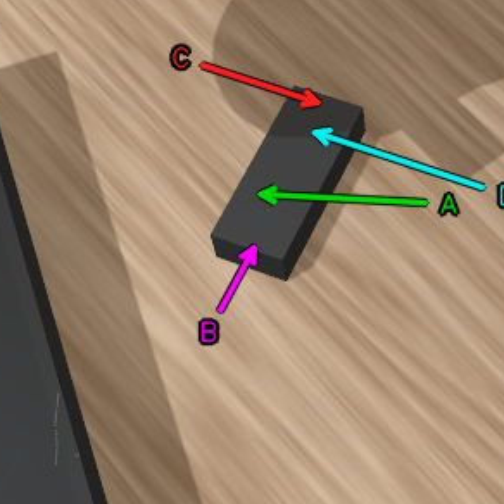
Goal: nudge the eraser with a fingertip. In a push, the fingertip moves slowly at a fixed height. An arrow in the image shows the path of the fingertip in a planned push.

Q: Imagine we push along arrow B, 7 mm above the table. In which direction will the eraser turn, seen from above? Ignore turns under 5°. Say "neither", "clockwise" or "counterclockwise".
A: neither
